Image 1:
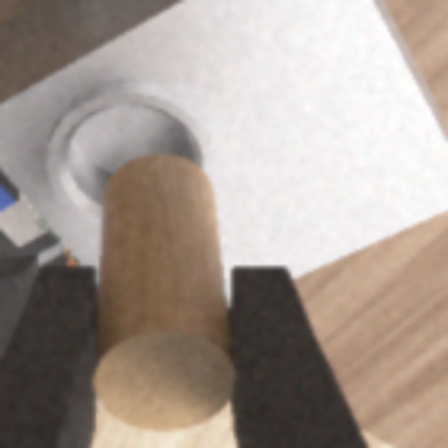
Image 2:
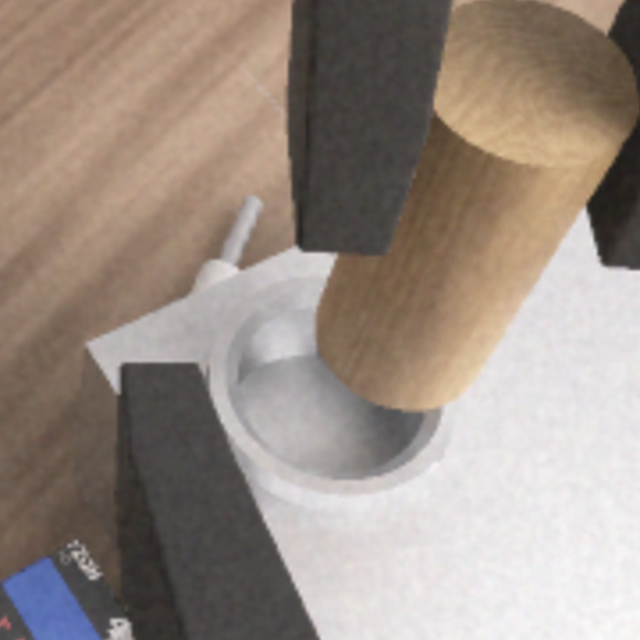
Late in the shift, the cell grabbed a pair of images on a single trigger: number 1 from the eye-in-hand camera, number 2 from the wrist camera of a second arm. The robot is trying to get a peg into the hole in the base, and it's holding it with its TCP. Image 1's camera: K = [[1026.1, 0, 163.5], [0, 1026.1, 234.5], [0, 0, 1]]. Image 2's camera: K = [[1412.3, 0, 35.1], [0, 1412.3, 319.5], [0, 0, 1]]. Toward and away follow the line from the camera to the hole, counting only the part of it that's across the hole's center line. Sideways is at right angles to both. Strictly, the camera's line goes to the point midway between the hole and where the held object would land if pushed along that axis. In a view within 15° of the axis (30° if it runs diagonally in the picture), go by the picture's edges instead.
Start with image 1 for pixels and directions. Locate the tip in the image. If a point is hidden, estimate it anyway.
x=159, y=201
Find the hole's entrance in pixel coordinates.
x=130, y=166
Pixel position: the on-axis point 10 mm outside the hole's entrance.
x=129, y=194
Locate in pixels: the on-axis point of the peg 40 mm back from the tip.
x=163, y=341
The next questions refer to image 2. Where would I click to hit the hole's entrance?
x=334, y=380
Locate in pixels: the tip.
x=399, y=334
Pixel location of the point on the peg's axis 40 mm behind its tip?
x=497, y=138
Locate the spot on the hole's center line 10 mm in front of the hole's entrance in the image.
x=349, y=343
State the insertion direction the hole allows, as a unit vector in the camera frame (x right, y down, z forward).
[-0.02, 0.52, 0.85]
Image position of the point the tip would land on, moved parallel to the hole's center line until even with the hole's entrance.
x=377, y=382
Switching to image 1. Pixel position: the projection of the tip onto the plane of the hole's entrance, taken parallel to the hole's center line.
x=159, y=165
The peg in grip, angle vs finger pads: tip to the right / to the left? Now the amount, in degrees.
left, 1°
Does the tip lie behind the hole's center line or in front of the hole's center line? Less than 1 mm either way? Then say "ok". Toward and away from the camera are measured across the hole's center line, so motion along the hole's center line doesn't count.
ok
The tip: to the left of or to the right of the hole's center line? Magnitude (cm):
right, 0.6 cm
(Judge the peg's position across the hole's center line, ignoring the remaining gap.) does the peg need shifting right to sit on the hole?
no
